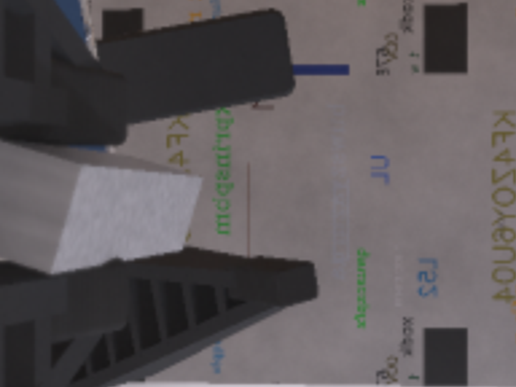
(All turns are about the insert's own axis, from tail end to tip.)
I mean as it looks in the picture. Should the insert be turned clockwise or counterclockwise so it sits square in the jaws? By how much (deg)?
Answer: 16.3° counterclockwise

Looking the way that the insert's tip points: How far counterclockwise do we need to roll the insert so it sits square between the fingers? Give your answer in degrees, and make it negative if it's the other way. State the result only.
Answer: 16.3

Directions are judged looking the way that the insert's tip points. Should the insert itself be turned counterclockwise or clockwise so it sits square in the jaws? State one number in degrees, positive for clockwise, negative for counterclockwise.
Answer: -16.3

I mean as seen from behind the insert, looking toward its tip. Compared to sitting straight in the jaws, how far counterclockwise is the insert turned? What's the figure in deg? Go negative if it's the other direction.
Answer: -16.3
